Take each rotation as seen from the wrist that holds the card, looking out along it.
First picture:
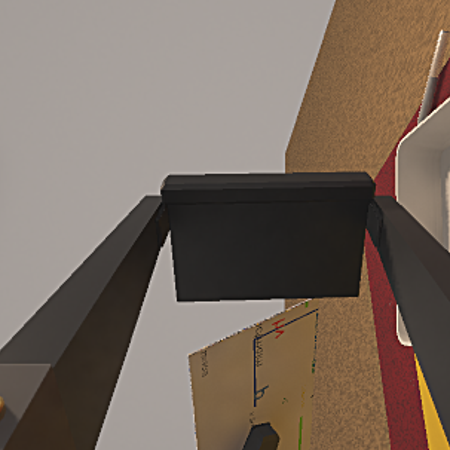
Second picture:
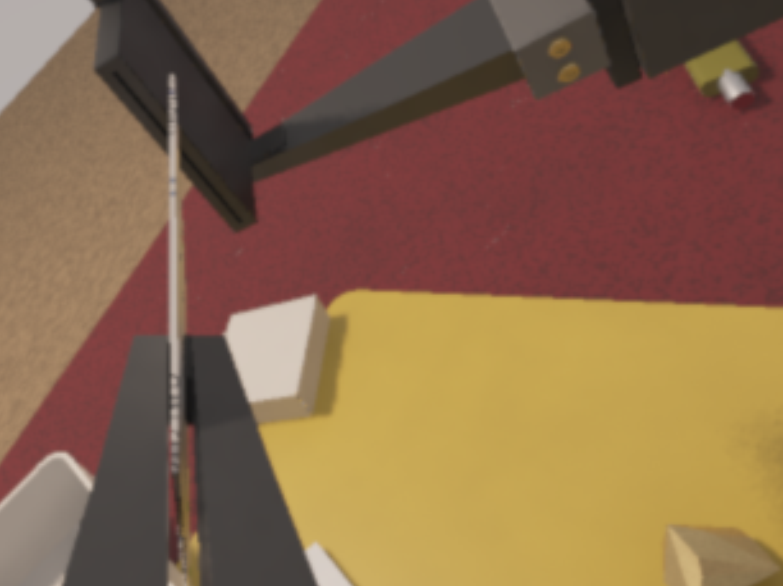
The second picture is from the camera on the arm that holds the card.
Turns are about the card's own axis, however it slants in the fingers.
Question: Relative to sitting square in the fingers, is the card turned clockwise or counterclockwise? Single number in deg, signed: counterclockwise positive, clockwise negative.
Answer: 3
